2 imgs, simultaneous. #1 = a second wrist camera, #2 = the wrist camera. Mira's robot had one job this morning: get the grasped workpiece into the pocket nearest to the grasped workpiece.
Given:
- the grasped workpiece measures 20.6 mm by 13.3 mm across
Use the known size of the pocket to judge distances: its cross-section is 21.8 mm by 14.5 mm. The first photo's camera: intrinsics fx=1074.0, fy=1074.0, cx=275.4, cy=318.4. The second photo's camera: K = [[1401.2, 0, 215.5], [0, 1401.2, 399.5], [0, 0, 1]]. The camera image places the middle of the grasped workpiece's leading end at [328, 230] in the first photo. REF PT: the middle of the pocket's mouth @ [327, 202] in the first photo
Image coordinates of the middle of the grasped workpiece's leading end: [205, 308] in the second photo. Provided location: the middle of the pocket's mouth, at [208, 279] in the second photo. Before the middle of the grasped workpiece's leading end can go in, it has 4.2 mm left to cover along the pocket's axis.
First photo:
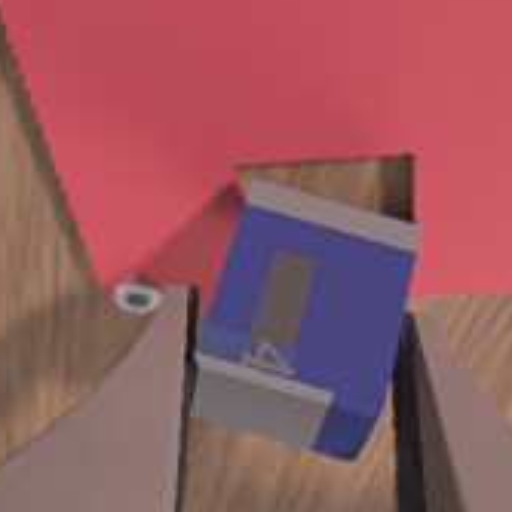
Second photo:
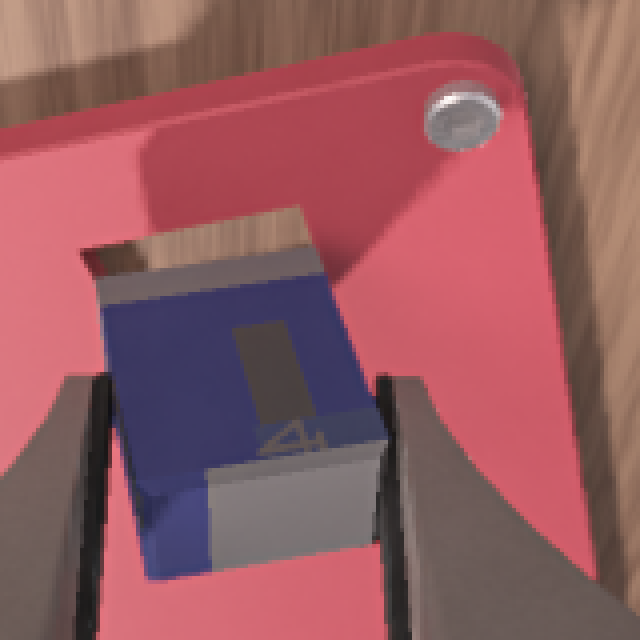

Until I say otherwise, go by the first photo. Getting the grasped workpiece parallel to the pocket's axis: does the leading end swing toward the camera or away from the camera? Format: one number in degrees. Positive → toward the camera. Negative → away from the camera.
-3
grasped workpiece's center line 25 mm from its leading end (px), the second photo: [262, 508]
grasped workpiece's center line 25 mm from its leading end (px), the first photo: [280, 404]

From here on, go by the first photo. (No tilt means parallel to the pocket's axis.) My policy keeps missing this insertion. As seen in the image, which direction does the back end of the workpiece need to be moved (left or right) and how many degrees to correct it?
Right, 13 degrees

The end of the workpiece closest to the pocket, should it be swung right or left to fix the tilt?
It should be swung left.

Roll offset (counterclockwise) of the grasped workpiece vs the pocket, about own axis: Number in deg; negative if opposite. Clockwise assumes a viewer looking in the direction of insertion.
-15

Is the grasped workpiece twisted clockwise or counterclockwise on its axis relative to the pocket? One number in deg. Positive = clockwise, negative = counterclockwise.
15
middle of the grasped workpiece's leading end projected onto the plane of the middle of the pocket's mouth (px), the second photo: [206, 275]
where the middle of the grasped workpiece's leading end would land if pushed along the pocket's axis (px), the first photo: [327, 205]
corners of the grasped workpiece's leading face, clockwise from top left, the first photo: [261, 179], [414, 224], [390, 277], [248, 236]
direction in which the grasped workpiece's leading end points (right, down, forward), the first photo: [0.24, -0.80, 0.54]
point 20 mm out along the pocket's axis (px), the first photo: [330, 330]
